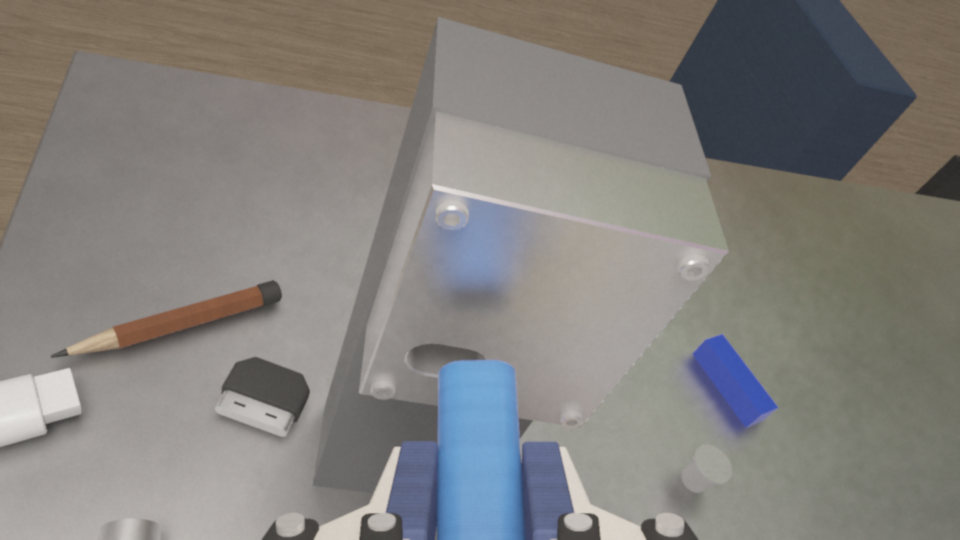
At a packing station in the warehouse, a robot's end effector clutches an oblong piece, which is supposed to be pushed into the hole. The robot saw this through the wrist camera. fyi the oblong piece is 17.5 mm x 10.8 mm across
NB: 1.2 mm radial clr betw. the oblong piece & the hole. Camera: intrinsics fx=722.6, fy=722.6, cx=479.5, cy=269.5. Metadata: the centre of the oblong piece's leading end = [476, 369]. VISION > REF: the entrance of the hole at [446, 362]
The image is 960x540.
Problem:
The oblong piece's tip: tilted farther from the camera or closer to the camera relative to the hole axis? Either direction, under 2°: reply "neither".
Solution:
closer

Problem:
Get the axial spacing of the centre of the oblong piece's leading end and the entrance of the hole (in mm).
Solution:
10 mm

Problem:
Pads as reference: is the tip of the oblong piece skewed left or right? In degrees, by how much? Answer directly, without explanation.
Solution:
left, 1°

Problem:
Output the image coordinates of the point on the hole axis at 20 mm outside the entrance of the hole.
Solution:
[444, 435]

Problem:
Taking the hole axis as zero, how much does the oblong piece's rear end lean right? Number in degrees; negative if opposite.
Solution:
1

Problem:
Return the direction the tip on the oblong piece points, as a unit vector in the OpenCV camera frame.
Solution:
[-0.03, -0.81, 0.59]

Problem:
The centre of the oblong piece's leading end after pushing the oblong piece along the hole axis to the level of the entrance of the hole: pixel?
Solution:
[476, 332]

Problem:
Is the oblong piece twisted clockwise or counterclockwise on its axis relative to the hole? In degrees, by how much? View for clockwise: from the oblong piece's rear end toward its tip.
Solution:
counterclockwise, 17°

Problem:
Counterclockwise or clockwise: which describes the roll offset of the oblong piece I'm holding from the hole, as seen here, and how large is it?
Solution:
Counterclockwise, 17°.

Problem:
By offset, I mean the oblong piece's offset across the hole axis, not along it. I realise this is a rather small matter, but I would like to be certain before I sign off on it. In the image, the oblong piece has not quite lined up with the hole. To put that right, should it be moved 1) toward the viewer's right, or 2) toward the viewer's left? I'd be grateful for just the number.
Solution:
2

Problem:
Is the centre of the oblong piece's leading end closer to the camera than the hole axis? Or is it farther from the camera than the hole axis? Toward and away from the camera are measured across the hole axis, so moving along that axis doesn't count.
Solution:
closer

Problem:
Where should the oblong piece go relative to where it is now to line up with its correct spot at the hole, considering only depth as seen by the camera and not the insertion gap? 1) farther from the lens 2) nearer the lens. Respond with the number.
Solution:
1

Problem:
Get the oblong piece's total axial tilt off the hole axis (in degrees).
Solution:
5°
